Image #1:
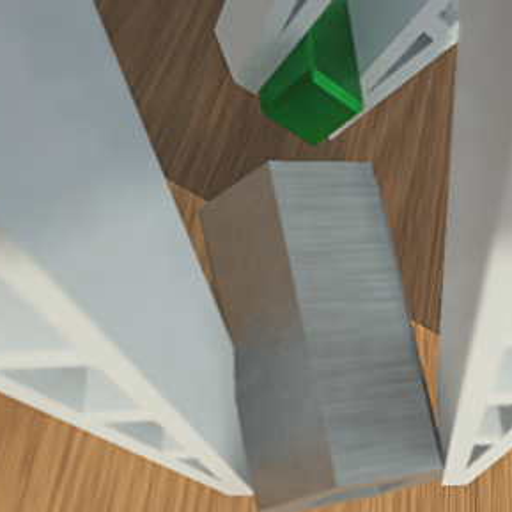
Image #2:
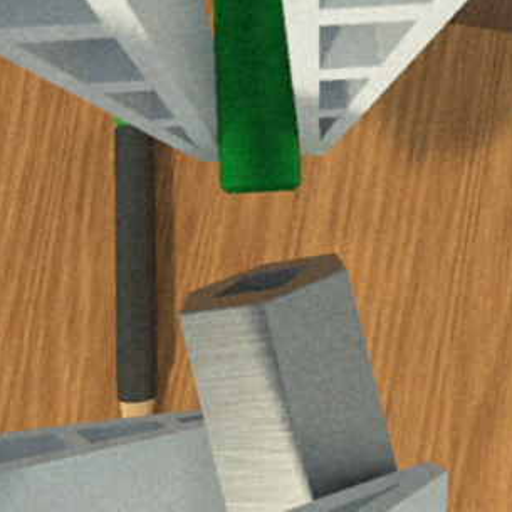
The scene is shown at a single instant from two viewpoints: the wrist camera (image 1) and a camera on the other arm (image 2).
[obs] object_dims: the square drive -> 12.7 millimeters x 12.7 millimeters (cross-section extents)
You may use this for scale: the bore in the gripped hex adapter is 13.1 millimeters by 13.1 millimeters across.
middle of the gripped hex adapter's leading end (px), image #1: (296, 206)
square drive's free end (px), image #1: (314, 115)
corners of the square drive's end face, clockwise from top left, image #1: (268, 117), (312, 79), (359, 113), (315, 147)
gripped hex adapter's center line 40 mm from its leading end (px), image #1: (347, 444)
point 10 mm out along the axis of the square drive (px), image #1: (320, 164)
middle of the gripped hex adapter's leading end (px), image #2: (263, 280)
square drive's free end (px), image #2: (262, 191)
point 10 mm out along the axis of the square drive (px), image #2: (264, 253)
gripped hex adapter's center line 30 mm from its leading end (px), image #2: (306, 454)
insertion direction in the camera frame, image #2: [-0.05, -0.99, 0.09]
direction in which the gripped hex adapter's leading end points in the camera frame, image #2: [-0.25, -0.97, 0.01]
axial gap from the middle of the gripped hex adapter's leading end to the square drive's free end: 15 mm
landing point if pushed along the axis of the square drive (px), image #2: (259, 191)
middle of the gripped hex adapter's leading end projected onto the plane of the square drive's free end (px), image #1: (287, 132)
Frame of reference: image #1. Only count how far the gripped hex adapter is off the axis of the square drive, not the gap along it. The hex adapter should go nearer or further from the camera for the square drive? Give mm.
Nearer, 3 mm.
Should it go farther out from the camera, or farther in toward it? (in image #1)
Farther in toward the camera, 3 mm.
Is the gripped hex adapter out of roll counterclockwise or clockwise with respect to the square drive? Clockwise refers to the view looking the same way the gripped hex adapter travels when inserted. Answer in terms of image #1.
counterclockwise
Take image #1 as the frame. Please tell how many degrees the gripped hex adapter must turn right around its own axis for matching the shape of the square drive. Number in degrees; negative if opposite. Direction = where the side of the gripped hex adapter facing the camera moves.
29
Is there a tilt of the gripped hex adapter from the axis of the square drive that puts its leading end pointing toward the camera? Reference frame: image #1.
yes
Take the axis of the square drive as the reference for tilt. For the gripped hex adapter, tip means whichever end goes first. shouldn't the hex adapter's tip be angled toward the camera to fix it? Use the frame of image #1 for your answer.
no
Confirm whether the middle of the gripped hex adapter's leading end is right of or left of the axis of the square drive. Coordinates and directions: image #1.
left
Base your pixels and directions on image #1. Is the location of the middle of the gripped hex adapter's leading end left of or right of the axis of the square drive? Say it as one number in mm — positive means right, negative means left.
-5
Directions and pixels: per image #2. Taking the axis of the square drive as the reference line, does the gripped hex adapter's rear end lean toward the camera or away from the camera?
away
